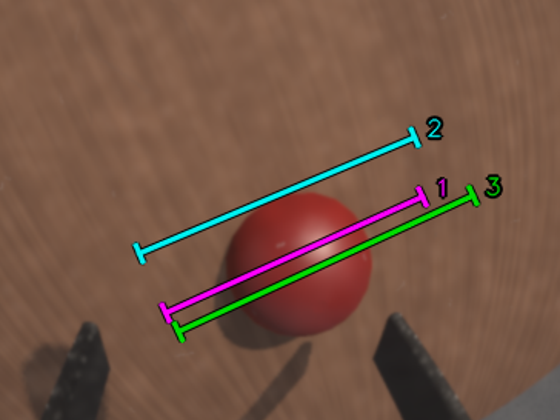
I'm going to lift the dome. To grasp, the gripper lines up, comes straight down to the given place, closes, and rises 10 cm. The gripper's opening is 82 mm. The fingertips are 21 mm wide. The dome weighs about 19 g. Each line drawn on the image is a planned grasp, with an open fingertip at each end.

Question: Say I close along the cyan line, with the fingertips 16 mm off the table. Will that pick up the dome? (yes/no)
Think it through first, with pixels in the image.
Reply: Open fingertips: (139, 253) and (414, 137)
Way in: clear.
Between the pads: nothing. They close 3 mm to the side of it.
Answer: no
